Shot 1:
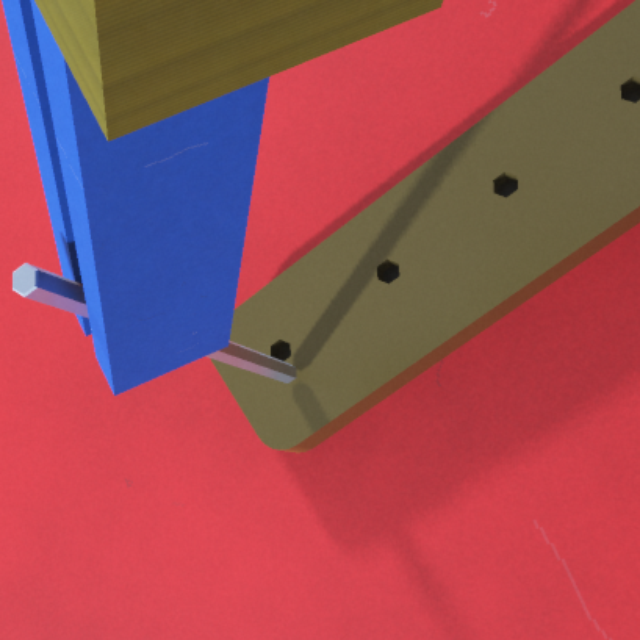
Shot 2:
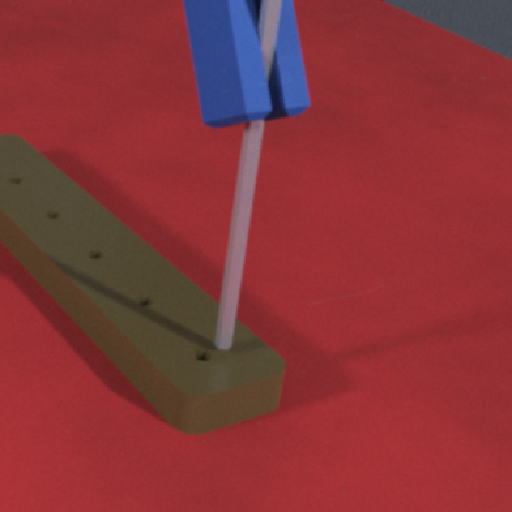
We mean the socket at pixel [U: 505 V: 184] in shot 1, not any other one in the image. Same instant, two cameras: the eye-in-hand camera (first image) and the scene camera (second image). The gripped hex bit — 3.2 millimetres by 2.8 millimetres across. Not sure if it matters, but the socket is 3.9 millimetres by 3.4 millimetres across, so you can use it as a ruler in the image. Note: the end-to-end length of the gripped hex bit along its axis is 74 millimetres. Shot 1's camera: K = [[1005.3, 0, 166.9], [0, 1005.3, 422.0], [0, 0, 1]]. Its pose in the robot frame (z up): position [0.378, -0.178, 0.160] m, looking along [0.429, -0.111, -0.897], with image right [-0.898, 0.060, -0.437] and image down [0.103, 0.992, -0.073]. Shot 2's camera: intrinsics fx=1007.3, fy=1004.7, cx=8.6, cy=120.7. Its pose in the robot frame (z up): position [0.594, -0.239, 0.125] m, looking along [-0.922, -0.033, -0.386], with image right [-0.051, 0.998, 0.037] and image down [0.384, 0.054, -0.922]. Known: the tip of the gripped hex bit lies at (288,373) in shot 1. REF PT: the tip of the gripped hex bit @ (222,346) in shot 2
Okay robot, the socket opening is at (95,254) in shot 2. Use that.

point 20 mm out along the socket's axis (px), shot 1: (484,140)
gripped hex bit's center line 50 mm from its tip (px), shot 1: (142,321)
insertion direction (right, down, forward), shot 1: [0.44, 0.07, 0.90]
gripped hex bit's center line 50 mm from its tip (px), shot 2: (256,109)
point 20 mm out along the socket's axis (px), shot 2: (101,176)
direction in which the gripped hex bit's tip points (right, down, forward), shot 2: [-0.04, 0.92, 0.39]
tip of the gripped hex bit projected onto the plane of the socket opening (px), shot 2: (221,352)
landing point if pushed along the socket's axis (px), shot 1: (291,374)
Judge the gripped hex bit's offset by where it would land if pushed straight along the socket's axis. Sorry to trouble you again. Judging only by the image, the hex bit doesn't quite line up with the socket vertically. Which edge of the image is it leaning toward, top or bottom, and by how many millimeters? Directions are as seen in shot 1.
Bottom, 26.1 mm
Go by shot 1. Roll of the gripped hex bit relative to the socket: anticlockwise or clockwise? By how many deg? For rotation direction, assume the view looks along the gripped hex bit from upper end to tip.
clockwise, 4 degrees
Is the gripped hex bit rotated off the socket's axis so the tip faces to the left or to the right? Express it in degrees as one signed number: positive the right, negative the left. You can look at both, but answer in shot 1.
0
